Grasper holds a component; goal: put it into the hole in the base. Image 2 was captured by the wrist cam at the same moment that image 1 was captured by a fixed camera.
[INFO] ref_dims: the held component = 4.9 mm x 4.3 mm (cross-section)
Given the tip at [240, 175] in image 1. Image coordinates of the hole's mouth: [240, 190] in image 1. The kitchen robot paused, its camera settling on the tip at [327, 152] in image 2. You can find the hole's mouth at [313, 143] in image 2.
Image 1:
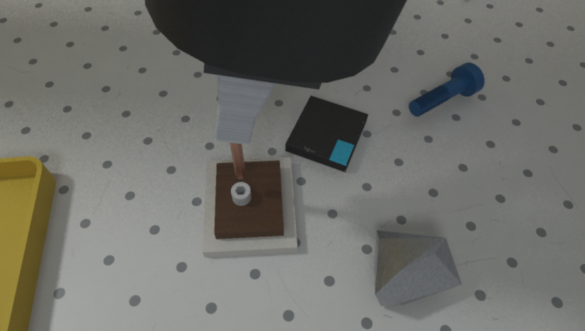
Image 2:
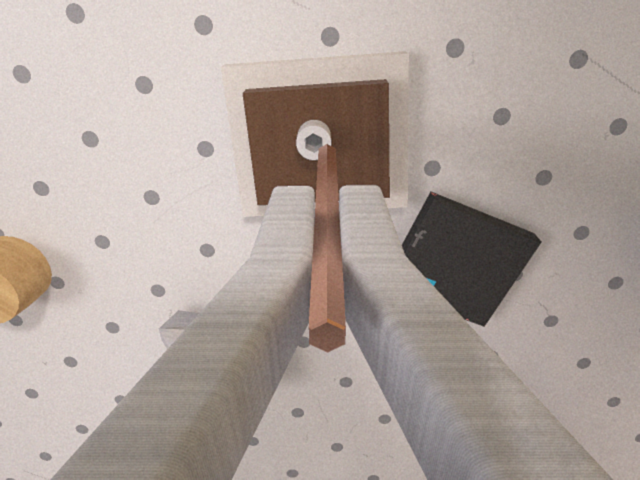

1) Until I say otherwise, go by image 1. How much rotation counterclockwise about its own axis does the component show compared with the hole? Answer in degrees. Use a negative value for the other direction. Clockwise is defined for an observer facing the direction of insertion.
-3

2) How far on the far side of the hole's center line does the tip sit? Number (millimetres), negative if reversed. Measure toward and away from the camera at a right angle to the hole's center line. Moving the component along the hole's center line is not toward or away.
+3
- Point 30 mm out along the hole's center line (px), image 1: [234, 155]
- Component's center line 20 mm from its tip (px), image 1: [236, 151]
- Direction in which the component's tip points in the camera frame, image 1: [-0.02, 0.53, 0.85]
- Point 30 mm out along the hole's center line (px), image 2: [310, 181]
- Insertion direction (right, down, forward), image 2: [0.01, -0.44, 0.90]
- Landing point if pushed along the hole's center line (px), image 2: [327, 144]
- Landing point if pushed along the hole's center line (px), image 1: [242, 183]
